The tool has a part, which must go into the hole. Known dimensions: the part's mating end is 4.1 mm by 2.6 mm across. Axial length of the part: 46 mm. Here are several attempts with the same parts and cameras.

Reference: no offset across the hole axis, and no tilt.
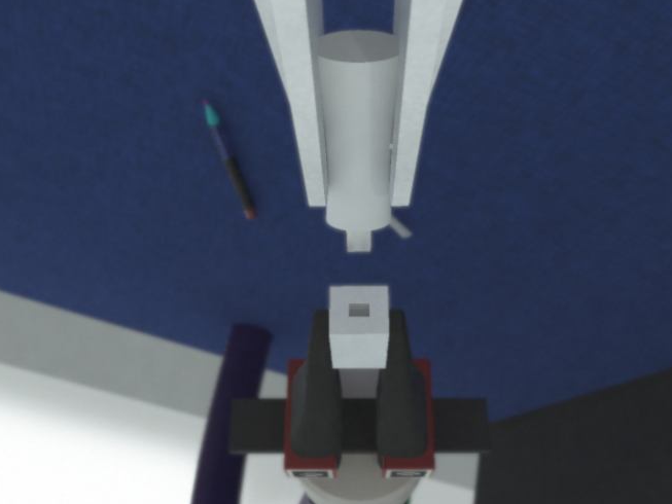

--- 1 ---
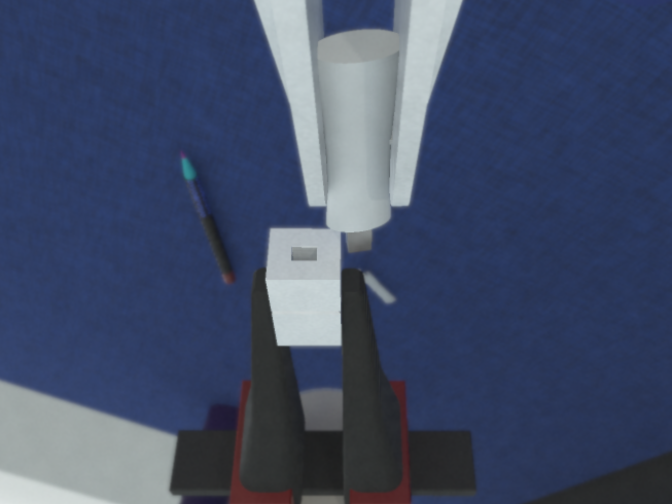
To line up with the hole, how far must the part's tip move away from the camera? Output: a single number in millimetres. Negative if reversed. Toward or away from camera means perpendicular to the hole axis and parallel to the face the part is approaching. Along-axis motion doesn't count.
-1.1
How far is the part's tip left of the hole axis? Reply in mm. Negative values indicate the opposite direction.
-9.6
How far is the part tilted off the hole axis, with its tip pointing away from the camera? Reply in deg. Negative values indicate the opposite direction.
9
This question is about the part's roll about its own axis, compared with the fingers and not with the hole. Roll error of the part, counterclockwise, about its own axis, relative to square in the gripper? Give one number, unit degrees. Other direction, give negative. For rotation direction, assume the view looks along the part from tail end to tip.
9
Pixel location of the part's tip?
(358, 245)
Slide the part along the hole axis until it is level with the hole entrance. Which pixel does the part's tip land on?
(358, 246)

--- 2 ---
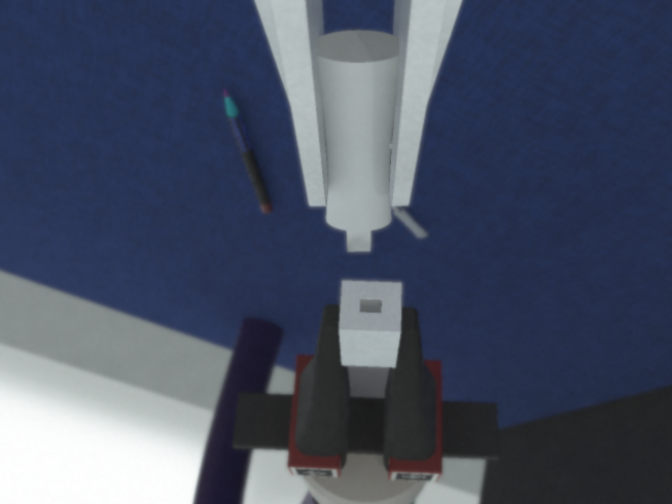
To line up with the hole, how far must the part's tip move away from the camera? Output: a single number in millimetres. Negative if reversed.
-1.0
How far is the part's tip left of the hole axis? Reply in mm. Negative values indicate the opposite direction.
2.5
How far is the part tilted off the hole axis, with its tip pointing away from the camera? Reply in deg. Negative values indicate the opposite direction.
0
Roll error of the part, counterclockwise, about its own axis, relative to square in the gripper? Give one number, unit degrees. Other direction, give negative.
0
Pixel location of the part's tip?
(358, 245)
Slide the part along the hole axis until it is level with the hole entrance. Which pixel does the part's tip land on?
(359, 300)

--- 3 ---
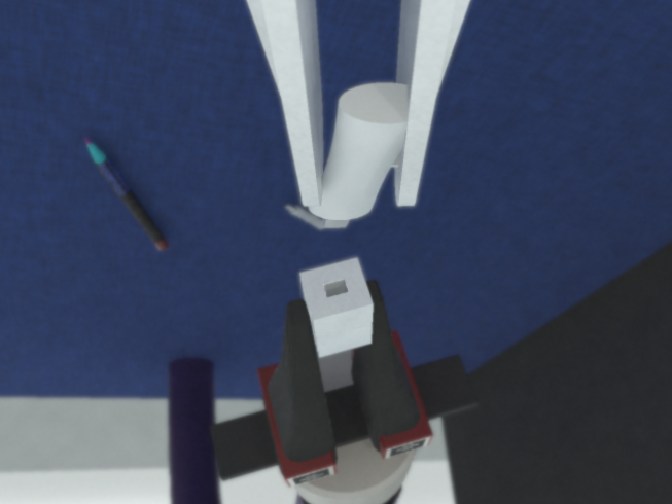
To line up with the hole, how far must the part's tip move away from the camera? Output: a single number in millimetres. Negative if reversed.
-2.8
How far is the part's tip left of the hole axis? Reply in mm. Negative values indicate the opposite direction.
-0.5
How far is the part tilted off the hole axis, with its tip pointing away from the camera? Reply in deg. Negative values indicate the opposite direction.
15
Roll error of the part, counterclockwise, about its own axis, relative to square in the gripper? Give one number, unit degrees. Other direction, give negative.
4
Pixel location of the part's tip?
(333, 221)
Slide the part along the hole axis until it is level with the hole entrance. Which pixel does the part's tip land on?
(337, 275)

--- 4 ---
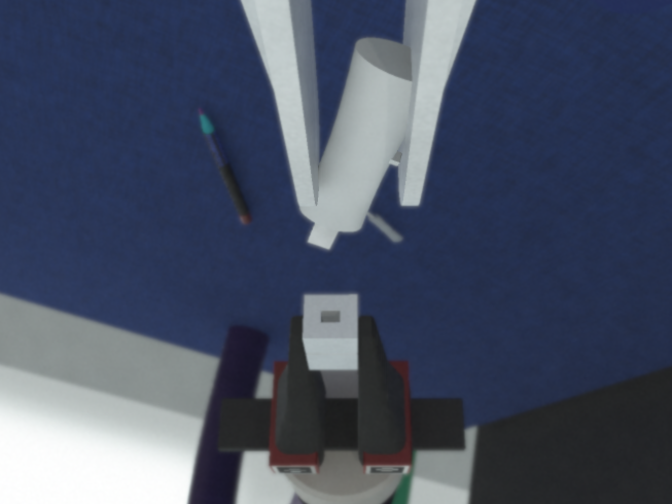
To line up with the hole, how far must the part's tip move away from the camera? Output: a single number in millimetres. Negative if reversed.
3.0
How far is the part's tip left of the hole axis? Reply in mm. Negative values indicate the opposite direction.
0.4
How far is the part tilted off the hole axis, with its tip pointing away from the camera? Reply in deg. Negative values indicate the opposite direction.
4
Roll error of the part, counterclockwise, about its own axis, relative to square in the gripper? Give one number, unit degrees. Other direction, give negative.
-14
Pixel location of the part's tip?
(320, 239)
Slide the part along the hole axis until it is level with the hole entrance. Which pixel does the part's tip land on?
(329, 328)

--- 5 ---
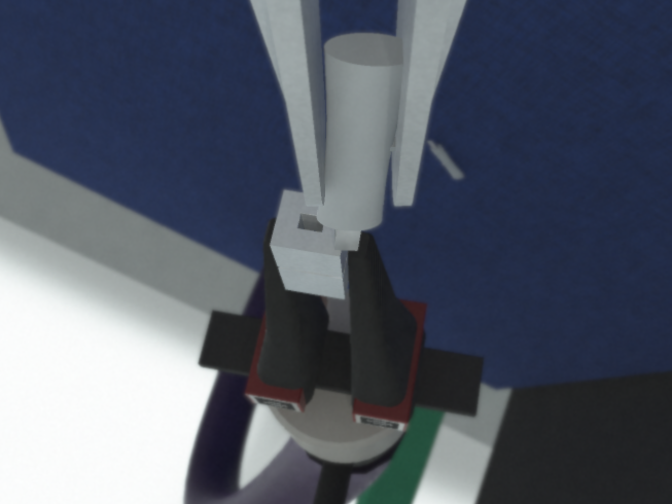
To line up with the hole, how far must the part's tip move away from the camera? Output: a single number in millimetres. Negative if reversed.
5.3
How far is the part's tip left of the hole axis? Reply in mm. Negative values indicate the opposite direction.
-5.5
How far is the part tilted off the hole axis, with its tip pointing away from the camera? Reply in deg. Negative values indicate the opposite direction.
-3
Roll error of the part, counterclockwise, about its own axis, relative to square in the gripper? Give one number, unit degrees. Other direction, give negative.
0
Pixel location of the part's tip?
(346, 244)
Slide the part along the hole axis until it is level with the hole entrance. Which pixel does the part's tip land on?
(346, 245)
